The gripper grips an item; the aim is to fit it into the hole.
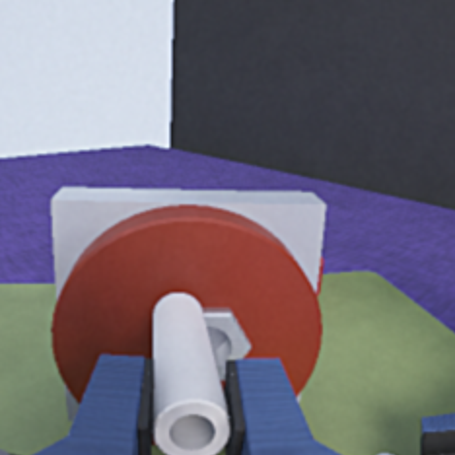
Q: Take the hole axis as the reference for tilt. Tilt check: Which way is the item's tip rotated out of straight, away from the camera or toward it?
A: The tip is rotated 6° away from the camera.
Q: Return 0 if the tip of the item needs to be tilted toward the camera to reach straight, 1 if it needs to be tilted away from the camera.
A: 0
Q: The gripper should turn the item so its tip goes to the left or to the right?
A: So the tip goes to the right.
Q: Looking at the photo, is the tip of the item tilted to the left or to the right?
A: To the left.
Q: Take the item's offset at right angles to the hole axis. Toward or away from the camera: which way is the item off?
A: Toward the camera
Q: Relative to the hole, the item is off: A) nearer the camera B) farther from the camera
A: A
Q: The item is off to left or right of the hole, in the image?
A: Left
